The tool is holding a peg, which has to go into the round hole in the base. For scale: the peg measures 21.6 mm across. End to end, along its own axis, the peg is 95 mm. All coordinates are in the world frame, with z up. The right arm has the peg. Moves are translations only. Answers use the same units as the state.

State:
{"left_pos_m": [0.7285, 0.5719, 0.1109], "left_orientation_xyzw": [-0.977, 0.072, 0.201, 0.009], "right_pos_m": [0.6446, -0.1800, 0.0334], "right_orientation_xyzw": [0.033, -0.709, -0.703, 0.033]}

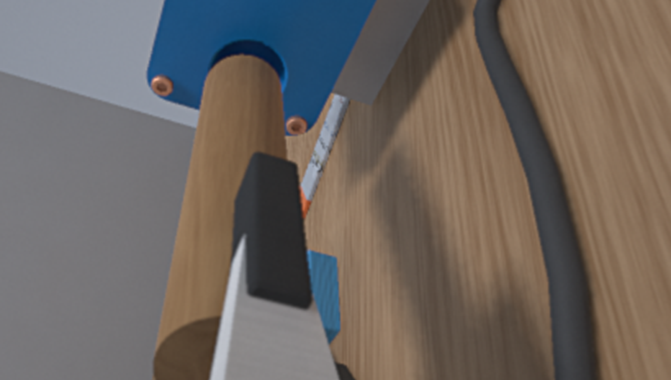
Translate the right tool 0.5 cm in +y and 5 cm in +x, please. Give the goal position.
[0.6946, -0.1750, 0.0334]
